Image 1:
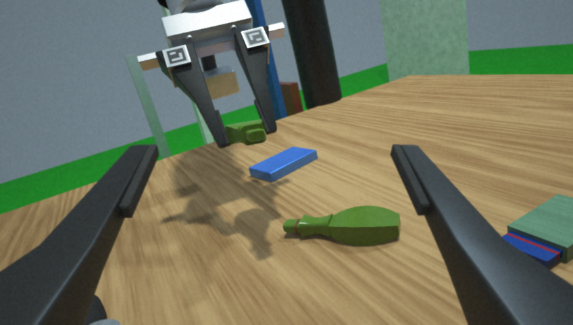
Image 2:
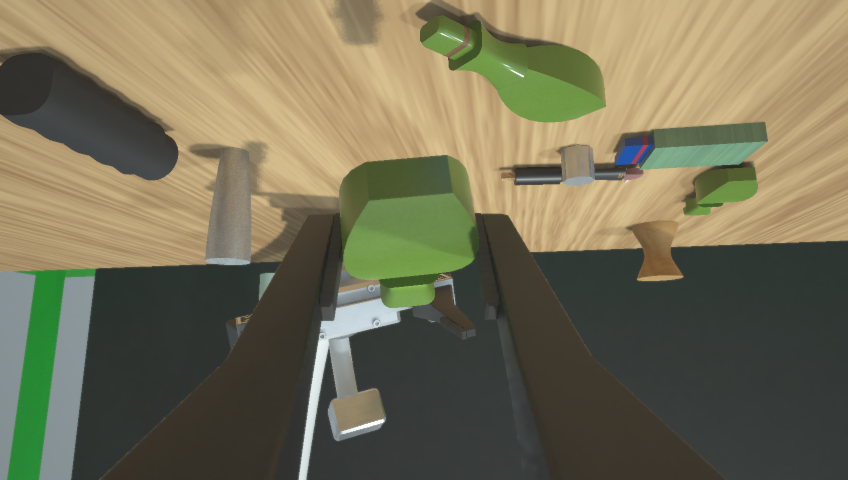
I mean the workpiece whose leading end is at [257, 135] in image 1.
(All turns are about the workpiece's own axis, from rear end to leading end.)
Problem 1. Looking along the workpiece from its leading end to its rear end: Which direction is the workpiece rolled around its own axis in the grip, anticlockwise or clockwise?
Clockwise
